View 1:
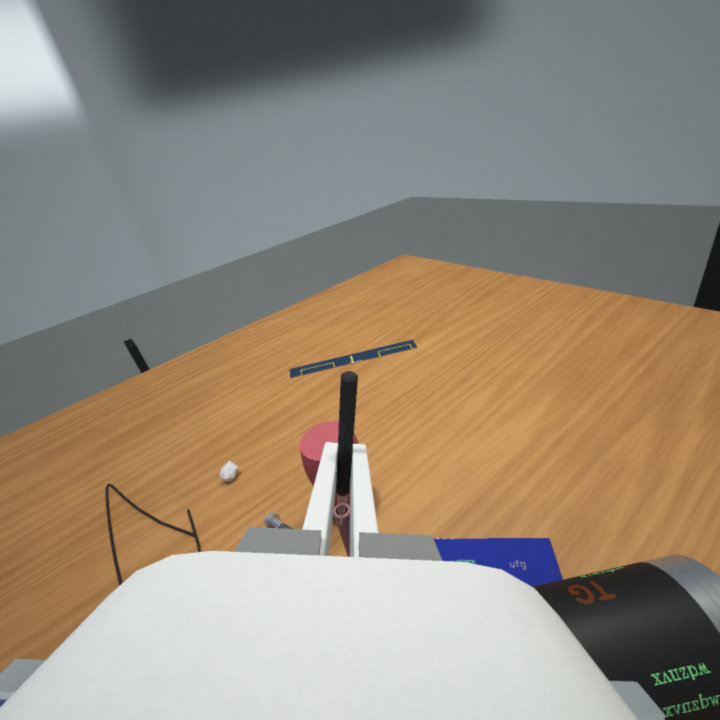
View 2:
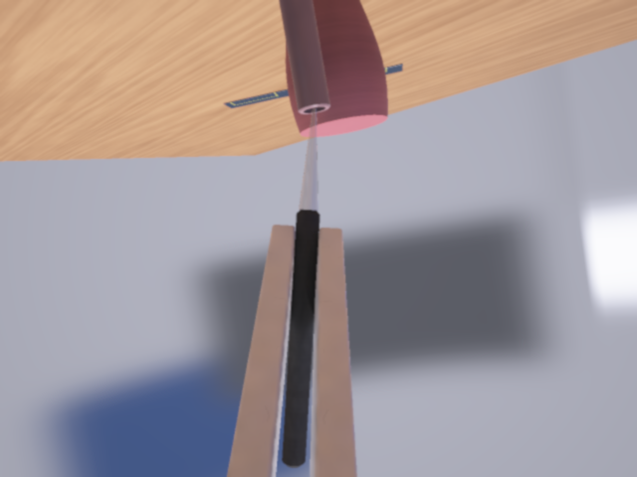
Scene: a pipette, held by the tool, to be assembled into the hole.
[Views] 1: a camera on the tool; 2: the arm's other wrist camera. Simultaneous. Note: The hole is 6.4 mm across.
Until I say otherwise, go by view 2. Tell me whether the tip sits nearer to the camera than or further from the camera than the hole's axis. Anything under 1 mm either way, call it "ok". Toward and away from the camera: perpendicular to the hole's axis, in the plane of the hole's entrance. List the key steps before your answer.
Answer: View 2: tip at (314, 108), hole at (314, 110)
View 1: tip at (340, 524), hole at (341, 510)
Let g be the gap along the axis, d the offset away from view 2's camera, and s the offset to the right in view 2
s ≈ 0.1 mm
In view 2 it looks -0.4 mm out along the axis: 0.98 g + 0.21 d = -0.4
In view 1 it looks -6.3 mm out along the axis: 0.62 g + 0.76 d + 0.2 s = -6.3
Solving: g = 1.7 mm, d = -9.7 mm
So: nearer
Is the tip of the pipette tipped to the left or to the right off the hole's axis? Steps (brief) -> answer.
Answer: Tip at (314, 108)
50 mm back along its center line: (303, 301)
If it were straight, that would be at (347, 297)
The difference has a component of 43.4 px to the left
At about 3.81 px/mm, that's 43.4 / 3.81 = 11.4 mm
Its tail end leans asin(11.4 / 50) = 13° that way, so its tip points to the right
So: right
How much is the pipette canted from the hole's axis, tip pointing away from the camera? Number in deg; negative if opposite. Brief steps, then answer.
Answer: If it were straight, the pipette would be seen about 78° from end-on
It's seen about 75° from end-on
Its tail end leans 78 - 75 = 3° nearer to the camera, so its tip points further from the camera
So: 3
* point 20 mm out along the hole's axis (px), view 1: (333, 484)
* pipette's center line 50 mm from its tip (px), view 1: (344, 456)
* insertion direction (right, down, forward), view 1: [0.17, 0.83, 0.53]
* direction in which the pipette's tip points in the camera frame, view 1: [-0.06, 0.82, 0.57]
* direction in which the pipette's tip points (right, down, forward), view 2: [0.06, -1.00, -0.01]
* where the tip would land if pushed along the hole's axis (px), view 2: (313, 102)
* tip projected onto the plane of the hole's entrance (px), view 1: (341, 526)
